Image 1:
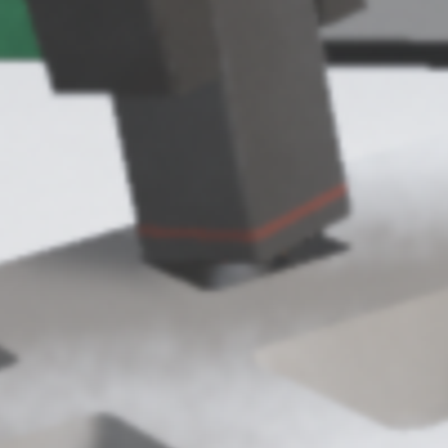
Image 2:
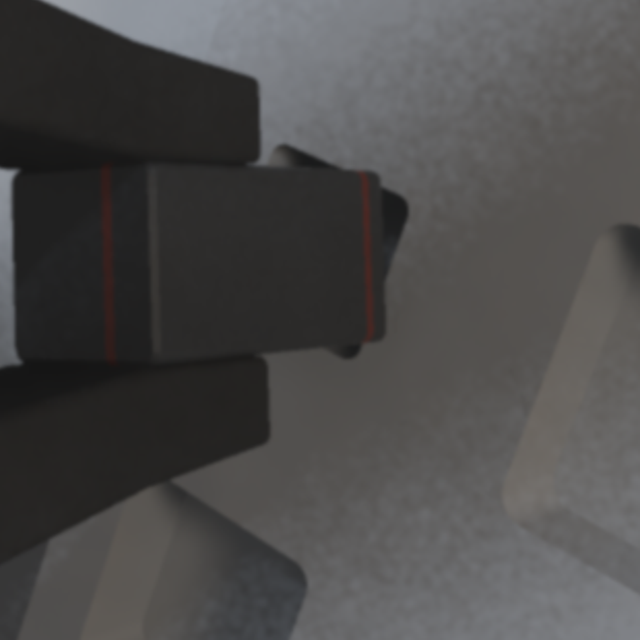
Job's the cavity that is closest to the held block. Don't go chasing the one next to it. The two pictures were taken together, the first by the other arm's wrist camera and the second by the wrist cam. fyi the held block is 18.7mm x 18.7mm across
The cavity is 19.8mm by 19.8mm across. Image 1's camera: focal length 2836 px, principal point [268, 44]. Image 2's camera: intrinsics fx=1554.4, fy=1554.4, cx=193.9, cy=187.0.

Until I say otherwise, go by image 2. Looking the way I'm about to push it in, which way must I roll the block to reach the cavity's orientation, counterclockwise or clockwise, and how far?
Clockwise, 24°.

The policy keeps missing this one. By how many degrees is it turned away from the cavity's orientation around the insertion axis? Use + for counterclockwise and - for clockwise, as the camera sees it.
24°

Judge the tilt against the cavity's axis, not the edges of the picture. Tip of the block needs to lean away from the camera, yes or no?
Yes

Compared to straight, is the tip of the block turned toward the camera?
Yes

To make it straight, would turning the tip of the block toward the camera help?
No

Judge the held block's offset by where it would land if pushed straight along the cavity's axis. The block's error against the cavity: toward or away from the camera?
Toward

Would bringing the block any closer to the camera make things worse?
Yes

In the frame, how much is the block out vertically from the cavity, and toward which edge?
1 mm, toward the bottom edge

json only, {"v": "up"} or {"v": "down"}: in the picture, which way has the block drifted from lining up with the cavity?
{"v": "down"}

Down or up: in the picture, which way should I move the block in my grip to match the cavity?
up
